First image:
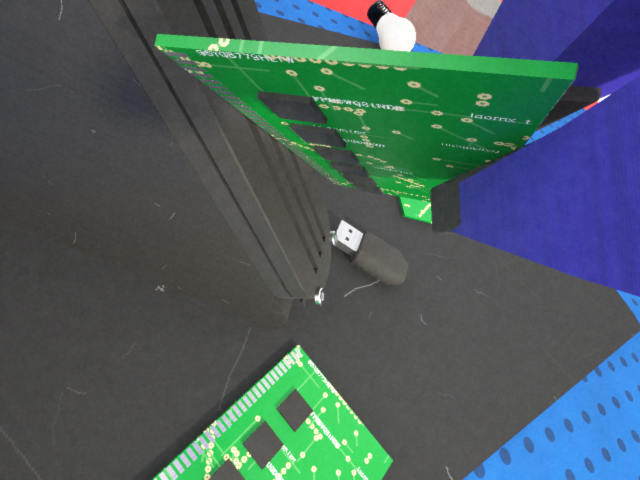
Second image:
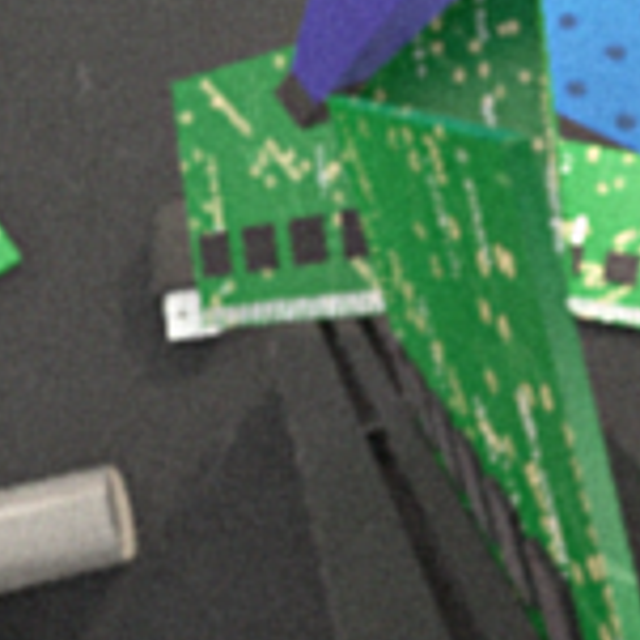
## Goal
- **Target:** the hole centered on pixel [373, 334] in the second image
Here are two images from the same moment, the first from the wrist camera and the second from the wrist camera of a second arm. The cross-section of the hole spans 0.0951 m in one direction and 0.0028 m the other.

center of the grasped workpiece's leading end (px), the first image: [287, 144]
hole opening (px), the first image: [270, 131]
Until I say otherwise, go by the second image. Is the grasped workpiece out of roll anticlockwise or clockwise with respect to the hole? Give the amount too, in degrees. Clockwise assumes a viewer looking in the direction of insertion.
anticlockwise, 39°
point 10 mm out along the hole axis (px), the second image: [357, 281]
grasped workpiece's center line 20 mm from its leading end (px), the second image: [350, 203]
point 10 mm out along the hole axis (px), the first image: [308, 125]
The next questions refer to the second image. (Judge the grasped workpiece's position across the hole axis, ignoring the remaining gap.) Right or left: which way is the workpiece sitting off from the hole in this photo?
left
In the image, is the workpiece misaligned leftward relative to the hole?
Yes
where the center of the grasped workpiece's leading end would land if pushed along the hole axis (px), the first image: [277, 146]
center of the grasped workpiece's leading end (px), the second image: [363, 314]
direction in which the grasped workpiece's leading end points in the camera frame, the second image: [0.11, 0.99, 0.06]
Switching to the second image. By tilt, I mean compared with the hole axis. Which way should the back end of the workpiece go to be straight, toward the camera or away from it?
Toward the camera, by 11°.
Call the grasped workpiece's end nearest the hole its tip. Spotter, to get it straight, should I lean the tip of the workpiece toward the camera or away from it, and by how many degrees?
Away from the camera, 11°
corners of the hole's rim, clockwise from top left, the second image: [338, 290], [351, 286], [425, 402], [406, 408]
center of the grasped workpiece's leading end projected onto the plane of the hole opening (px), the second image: [367, 329]
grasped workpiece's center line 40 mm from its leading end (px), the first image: [451, 171]
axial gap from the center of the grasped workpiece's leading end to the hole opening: 2.9 mm
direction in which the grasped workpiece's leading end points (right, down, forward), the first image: [-0.93, -0.22, 0.30]
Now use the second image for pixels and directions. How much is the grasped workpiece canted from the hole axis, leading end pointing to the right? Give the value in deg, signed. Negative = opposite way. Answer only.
-9
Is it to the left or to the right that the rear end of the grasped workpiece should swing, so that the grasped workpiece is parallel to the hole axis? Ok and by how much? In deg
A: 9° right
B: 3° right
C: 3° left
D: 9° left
D
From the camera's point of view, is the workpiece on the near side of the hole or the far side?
The far side.
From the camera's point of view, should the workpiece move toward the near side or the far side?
Toward the near side.
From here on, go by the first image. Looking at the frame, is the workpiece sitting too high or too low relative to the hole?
Too low
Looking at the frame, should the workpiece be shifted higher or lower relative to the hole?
Higher
